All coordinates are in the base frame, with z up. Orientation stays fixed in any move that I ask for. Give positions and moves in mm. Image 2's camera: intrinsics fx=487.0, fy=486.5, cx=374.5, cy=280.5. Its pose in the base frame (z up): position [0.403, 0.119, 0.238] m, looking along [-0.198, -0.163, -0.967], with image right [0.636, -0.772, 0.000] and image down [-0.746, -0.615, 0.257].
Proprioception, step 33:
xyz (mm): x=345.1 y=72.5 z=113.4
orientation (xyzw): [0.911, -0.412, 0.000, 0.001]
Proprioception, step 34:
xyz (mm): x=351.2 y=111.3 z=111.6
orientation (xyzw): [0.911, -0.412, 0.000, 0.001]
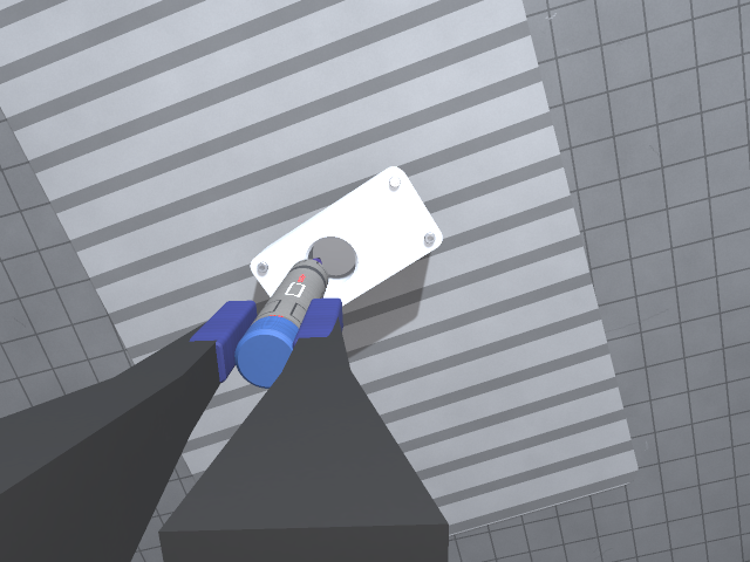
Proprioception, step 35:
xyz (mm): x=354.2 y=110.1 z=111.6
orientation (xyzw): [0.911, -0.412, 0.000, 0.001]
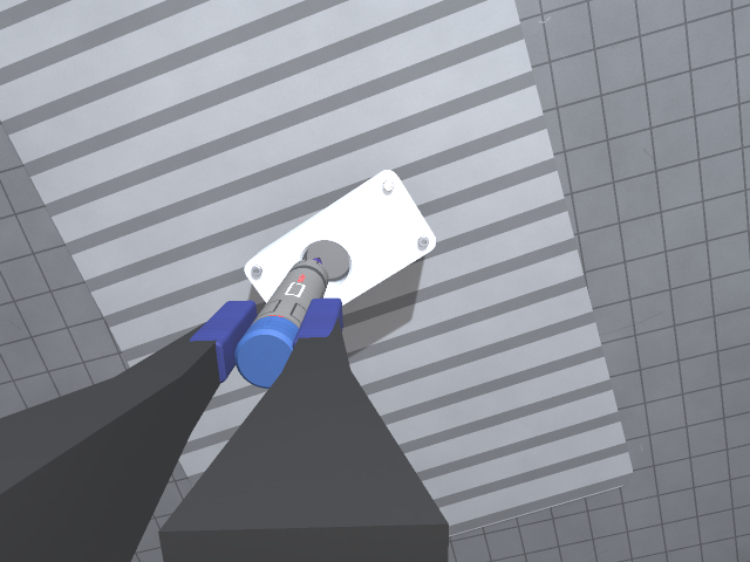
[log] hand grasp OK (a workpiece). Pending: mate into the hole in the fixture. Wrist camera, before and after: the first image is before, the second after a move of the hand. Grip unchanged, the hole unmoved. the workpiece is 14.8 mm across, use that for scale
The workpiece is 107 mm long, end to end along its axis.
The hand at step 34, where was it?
x=351.2 y=111.3 z=111.6
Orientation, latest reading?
[0.911, -0.412, 0.000, 0.001]
